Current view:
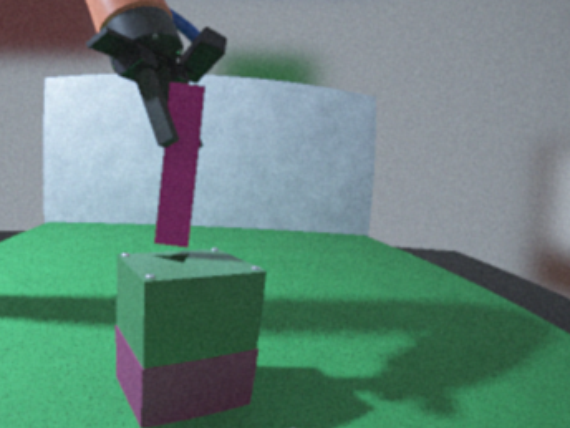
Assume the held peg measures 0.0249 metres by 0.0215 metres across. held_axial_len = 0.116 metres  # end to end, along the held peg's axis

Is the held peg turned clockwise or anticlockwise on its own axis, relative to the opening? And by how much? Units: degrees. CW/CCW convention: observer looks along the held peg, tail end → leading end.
anticlockwise, 34°
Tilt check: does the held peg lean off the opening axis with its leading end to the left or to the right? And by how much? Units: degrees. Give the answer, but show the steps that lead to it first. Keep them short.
Leading end at (171, 244)
50 mm back along its center line: (179, 175)
If it were straight, that would be at (173, 175)
The difference has a component of 5.4 px to the right
At about 1.4 px/mm, that's 5.4 / 1.4 = 3.9 mm
Its tail end leans asin(3.9 / 50) = 4° that way, so its leading end points to the left
Answer: left, 4°
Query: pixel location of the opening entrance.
(174, 257)
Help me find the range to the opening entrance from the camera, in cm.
26.8 cm
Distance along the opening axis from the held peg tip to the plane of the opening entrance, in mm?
8.1 mm
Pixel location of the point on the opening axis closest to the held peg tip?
(175, 246)
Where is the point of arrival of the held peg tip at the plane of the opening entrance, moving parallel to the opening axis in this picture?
(171, 254)
